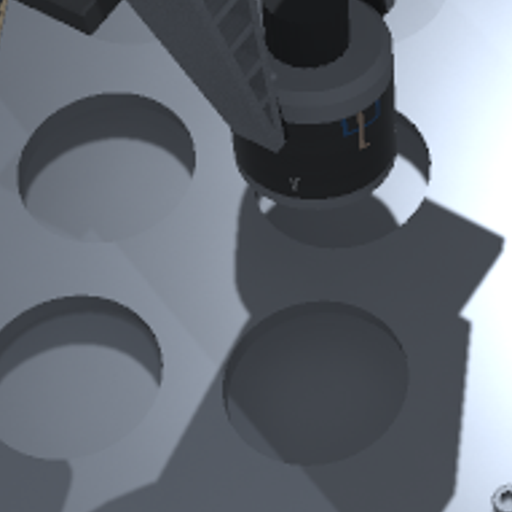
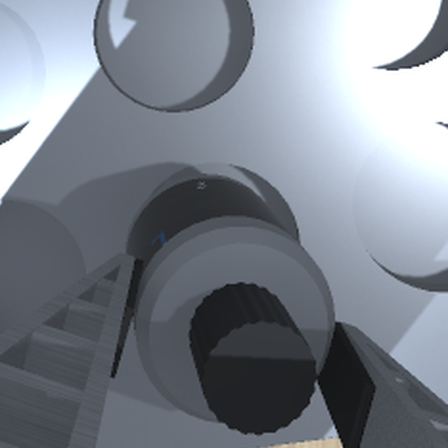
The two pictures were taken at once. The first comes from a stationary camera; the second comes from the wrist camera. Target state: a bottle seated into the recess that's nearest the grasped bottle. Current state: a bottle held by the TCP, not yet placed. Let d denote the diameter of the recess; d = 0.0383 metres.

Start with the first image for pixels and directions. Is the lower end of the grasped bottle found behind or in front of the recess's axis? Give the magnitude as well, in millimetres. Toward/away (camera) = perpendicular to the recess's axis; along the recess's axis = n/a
In front, 1.4 mm
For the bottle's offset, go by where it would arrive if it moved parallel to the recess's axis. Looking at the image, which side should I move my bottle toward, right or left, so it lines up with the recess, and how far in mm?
Right, 4.2 mm
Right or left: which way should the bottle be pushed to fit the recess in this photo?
It should be pushed to the right.
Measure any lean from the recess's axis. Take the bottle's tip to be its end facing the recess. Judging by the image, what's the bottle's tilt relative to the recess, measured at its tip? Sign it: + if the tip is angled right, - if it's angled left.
-9°
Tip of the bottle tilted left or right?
Left
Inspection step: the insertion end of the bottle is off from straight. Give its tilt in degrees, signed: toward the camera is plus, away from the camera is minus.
7°
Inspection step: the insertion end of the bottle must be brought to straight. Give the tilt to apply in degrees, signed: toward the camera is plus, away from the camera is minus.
-7°
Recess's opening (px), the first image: (342, 171)
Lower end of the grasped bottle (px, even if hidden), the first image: (316, 155)
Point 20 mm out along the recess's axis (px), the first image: (325, 118)
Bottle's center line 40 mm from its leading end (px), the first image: (305, 15)
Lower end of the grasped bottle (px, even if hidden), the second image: (201, 247)
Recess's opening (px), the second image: (216, 244)
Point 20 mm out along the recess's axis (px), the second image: (218, 278)
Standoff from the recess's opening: 10.2 mm
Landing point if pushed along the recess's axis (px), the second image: (202, 232)
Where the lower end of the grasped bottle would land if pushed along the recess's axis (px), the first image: (324, 182)
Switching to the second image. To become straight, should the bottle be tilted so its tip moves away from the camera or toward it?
It should be tilted so its tip moves away from the camera.
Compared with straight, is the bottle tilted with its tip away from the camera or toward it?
It's tilted with its tip toward the camera.
